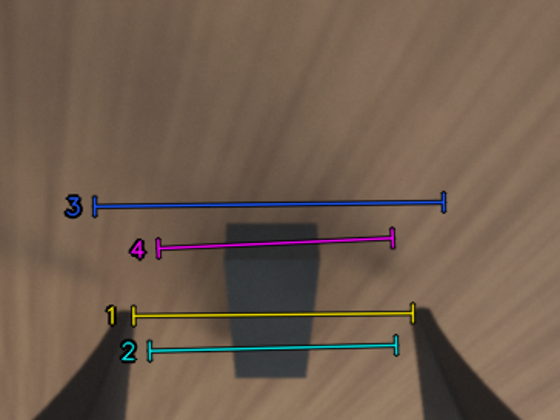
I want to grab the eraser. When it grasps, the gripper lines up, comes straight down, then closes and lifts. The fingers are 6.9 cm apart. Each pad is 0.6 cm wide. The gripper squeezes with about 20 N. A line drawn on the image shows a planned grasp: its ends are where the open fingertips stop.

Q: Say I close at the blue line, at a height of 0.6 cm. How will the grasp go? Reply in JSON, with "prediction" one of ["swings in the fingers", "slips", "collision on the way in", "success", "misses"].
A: {"prediction": "misses"}
